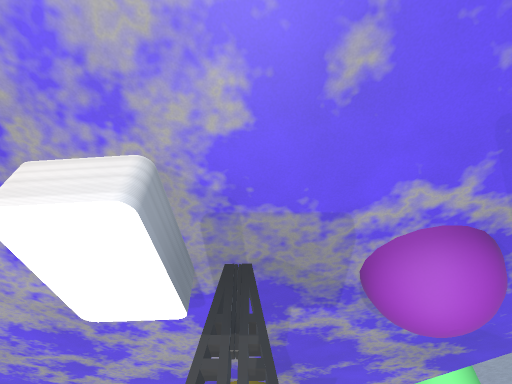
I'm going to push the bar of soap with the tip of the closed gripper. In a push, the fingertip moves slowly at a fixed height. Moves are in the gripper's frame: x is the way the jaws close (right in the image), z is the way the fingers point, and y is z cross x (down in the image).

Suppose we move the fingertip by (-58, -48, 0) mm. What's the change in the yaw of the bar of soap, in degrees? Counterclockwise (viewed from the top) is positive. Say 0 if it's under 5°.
31

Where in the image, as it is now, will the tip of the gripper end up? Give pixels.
(72, 197)

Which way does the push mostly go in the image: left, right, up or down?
left

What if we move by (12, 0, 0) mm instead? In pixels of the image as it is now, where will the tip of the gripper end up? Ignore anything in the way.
(263, 268)

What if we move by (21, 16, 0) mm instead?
(281, 285)

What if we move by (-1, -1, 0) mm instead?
(237, 267)

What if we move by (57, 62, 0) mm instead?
(337, 324)

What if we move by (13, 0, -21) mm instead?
(266, 312)
